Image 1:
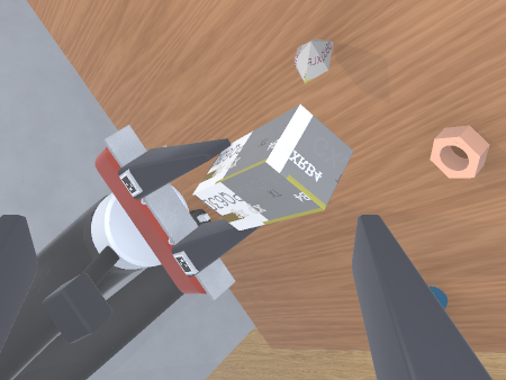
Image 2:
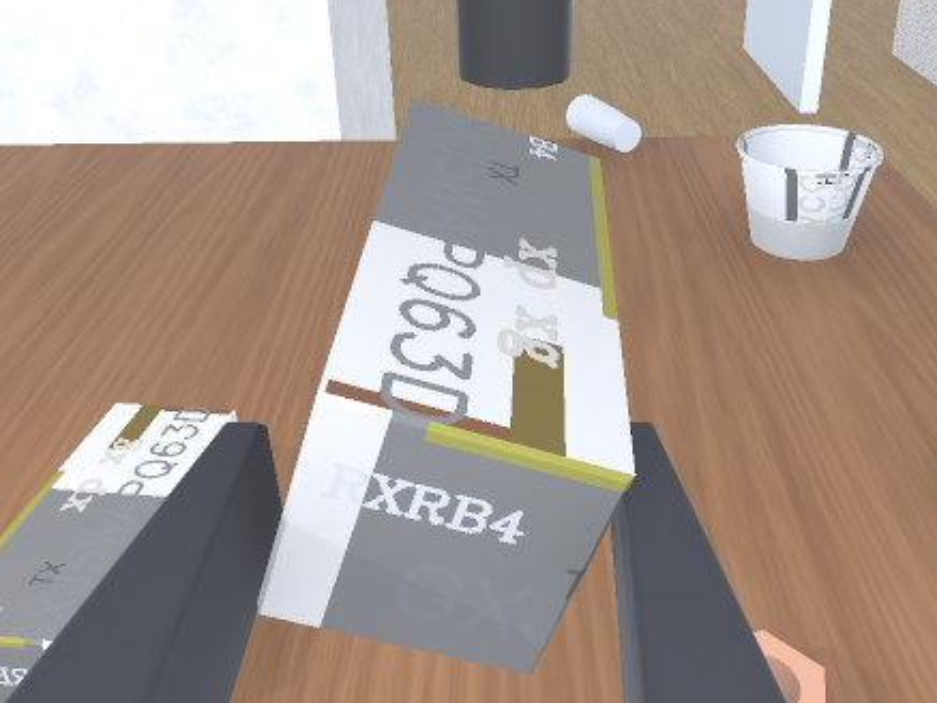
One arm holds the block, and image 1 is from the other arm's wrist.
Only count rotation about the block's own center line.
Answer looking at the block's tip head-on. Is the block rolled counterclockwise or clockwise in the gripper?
counterclockwise
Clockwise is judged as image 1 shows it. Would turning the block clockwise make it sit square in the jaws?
yes
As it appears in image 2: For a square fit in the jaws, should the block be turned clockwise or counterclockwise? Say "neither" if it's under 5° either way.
counterclockwise
